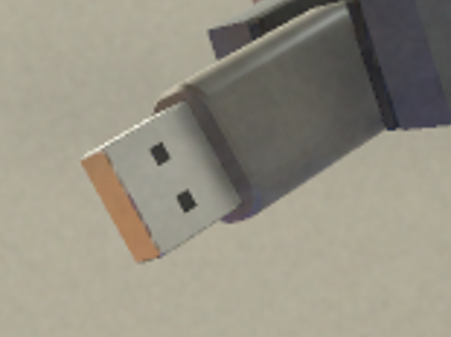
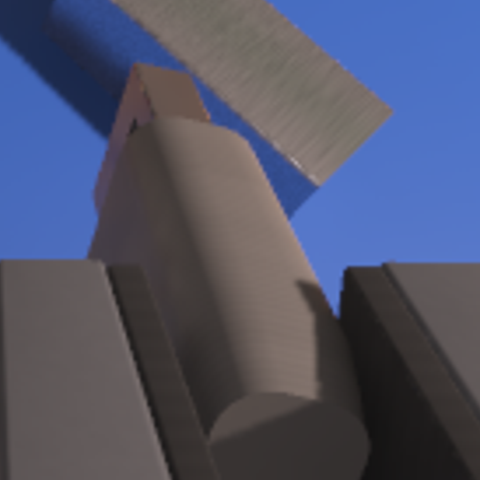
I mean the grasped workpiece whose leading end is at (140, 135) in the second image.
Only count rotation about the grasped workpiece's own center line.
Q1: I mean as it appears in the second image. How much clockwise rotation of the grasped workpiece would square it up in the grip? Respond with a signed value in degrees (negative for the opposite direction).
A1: -13
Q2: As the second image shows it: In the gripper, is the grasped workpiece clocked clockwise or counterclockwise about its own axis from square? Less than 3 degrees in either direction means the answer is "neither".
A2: clockwise
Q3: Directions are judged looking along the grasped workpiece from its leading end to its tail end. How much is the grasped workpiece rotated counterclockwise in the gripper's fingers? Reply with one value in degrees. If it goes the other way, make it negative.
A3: 13
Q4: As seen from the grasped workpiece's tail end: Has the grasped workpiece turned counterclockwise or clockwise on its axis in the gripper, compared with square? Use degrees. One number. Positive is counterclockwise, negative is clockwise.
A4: -13
